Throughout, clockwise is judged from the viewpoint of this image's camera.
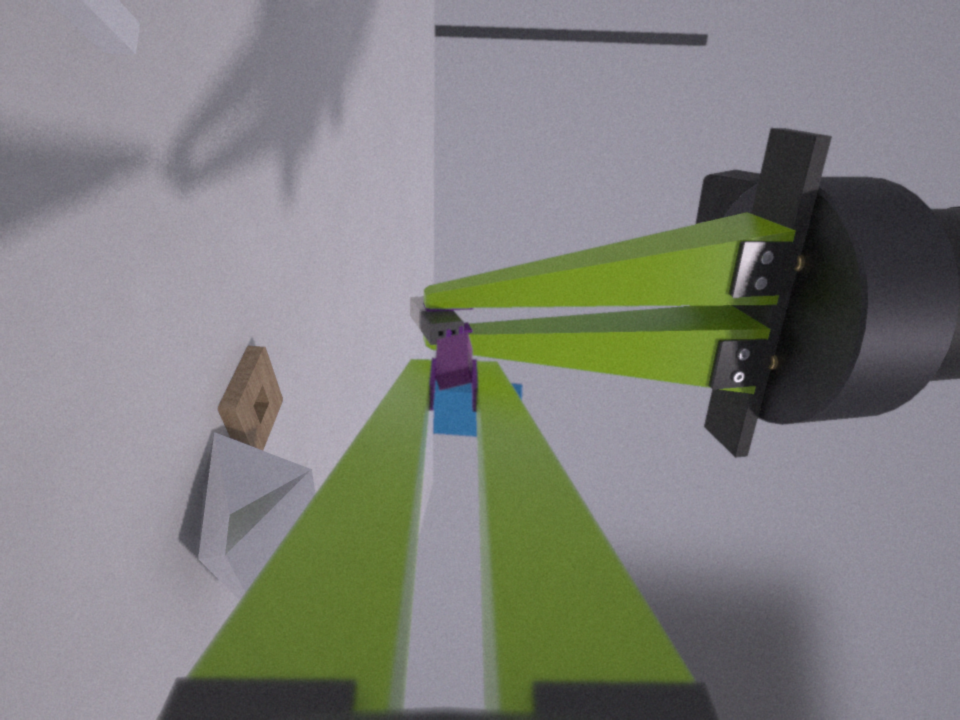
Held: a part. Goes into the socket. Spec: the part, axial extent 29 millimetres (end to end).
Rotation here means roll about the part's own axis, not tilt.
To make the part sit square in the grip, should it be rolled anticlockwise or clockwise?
clockwise
